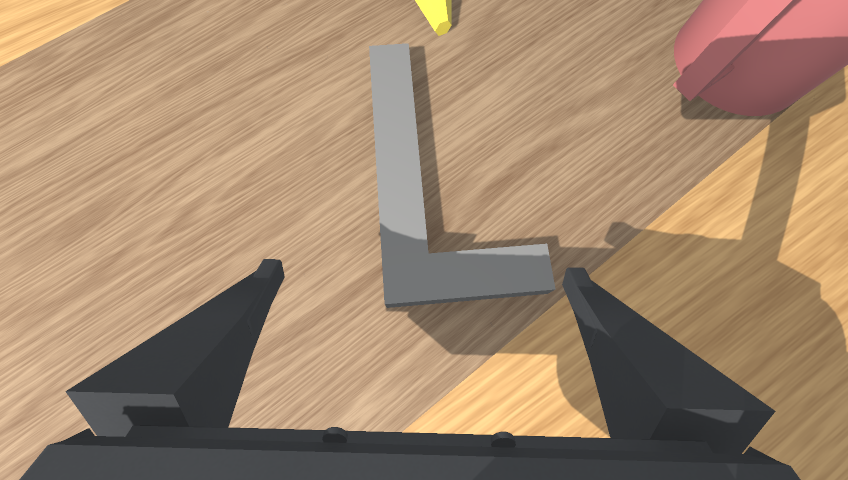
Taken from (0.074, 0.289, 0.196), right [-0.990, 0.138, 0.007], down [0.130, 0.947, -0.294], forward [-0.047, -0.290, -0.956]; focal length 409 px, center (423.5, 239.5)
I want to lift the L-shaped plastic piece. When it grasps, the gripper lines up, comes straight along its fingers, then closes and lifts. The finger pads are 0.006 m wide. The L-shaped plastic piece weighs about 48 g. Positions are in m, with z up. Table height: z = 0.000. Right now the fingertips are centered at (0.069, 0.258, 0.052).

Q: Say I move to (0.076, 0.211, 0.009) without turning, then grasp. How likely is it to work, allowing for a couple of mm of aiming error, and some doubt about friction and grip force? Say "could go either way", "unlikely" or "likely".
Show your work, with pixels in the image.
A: Open fingertips: (292, 198) and (497, 203)
Their height above the table: 0.009 m
Way in: clear.
The fingers overlap it by 0.008 m from their tips.
Width at the pads: 0.022 m
Once gripped, the pads press on it about 5° from head-on.
Weight: about 48 g
Center of mass: (422, 194)
The pads can hold that.
Answer: likely

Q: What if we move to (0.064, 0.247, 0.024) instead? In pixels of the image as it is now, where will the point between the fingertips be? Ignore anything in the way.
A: (431, 261)

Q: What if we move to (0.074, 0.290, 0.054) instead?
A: (423, 366)

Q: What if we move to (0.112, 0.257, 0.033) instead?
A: (317, 294)

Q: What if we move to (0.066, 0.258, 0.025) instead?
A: (429, 285)

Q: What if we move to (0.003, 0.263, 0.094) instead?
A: (670, 223)

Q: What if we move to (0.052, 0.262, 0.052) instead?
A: (472, 276)
